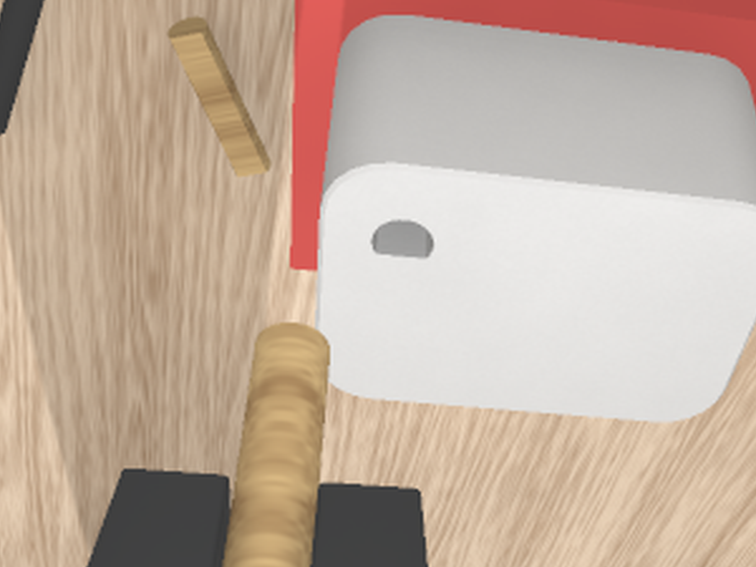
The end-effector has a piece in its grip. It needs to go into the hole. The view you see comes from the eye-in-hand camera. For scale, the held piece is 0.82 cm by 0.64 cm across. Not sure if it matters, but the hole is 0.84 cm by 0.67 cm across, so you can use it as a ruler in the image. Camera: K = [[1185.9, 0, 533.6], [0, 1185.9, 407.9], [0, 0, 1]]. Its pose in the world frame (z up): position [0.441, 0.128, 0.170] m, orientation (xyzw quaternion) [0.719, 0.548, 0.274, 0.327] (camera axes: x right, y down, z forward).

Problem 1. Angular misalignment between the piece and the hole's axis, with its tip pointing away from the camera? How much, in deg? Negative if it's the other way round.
+2

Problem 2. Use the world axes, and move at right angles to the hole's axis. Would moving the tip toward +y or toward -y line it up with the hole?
+y

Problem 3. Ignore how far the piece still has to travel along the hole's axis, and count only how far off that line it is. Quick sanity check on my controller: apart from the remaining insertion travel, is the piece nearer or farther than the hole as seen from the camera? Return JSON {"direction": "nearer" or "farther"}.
{"direction": "nearer"}

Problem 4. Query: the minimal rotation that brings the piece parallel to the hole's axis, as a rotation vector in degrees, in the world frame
[1, 1, 0]

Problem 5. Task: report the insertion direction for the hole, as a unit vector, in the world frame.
[0.00, 0.00, -1.00]

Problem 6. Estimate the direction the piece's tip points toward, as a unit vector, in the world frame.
[0.02, -0.02, -1.00]

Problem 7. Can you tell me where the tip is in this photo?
(292, 348)

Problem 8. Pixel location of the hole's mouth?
(402, 243)

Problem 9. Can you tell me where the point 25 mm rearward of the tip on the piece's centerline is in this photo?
(271, 535)

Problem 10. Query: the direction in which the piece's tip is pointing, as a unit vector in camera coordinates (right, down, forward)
[-0.05, -0.75, 0.66]

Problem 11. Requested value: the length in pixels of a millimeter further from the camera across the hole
5.4

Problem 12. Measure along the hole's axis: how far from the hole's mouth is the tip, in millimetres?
33.0 mm

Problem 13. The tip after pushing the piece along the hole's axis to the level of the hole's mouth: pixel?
(317, 158)
